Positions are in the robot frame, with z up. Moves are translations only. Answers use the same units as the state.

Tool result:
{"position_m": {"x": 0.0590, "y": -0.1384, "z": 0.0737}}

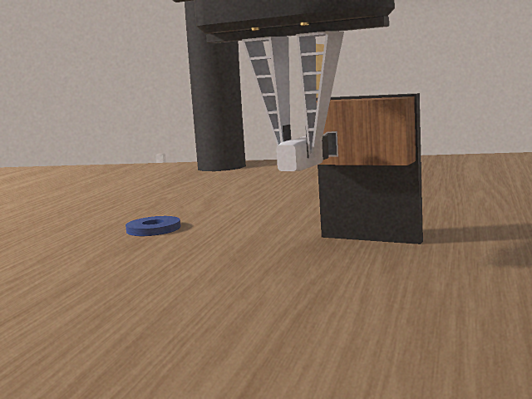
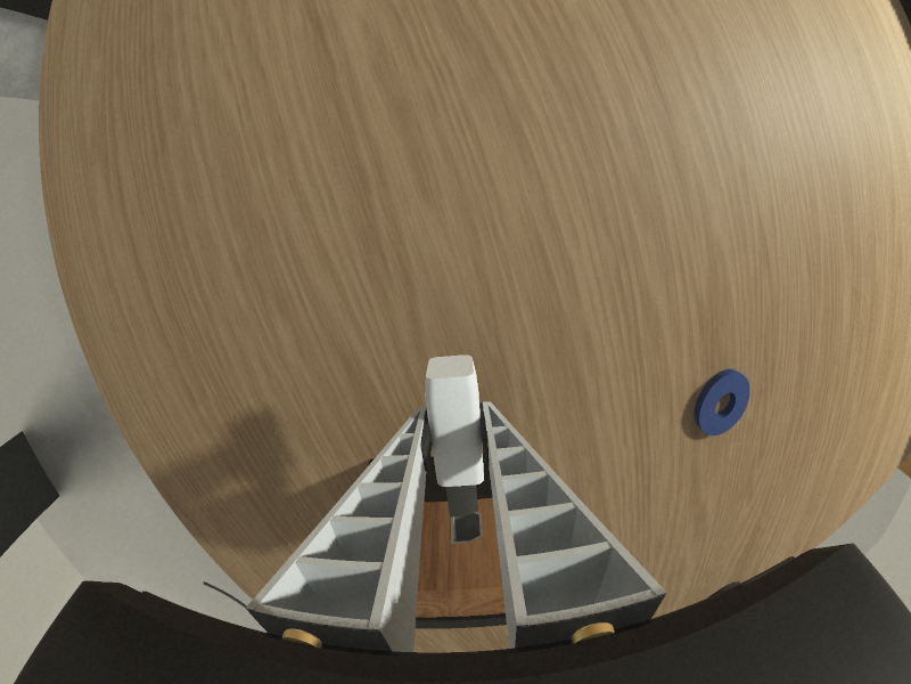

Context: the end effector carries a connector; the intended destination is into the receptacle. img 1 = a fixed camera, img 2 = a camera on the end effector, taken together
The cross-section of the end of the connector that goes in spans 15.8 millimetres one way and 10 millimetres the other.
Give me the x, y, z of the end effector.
{"x": 0.0590, "y": -0.1384, "z": 0.0737}
